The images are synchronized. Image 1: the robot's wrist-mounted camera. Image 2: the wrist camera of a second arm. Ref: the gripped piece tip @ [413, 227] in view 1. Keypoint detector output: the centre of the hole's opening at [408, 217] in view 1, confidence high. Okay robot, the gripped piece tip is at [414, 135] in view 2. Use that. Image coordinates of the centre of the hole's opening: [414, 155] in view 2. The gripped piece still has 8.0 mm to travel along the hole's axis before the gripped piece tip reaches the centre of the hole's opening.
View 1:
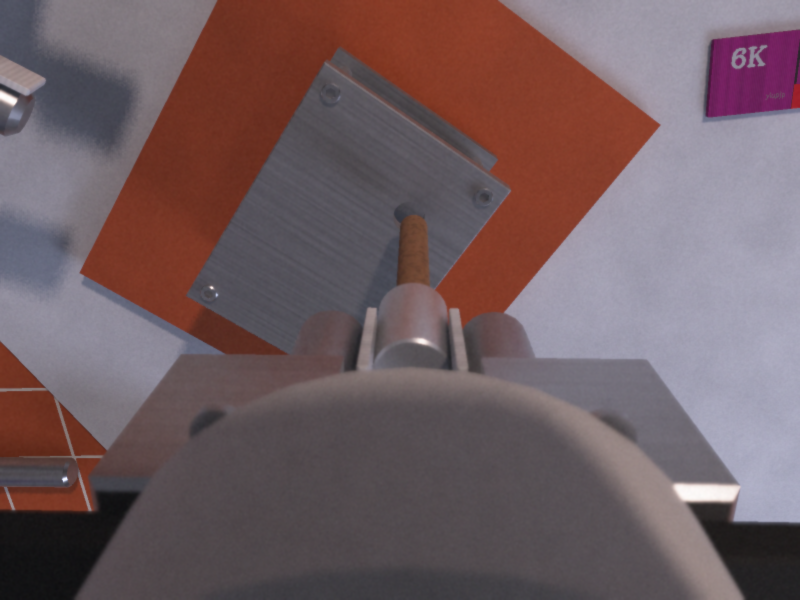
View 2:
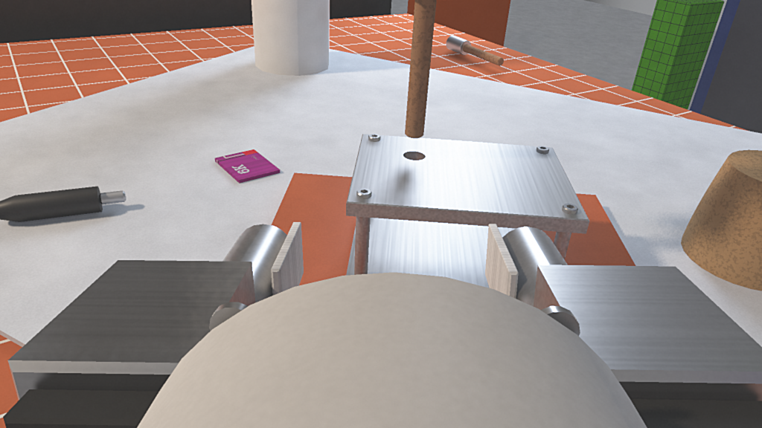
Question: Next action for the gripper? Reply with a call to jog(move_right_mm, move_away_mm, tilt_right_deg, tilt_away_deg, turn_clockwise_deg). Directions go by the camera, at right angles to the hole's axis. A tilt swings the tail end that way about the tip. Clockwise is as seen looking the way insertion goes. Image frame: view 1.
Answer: jog(-1.4, 0.0, 0, 0, 0)
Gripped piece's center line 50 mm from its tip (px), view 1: [412, 309]
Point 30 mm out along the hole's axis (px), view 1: [407, 257]
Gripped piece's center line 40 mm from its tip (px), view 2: [423, 30]
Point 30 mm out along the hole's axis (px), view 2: [420, 81]
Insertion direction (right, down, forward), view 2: [-0.05, 0.86, 0.51]
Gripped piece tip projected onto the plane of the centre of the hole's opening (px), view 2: [412, 154]
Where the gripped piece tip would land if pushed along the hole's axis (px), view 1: [413, 217]

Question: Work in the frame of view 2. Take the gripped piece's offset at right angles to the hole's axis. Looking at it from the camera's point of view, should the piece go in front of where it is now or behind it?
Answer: front

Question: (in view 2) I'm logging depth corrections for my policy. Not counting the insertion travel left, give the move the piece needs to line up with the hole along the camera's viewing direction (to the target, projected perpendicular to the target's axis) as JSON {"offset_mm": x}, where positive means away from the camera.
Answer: {"offset_mm": -1.1}
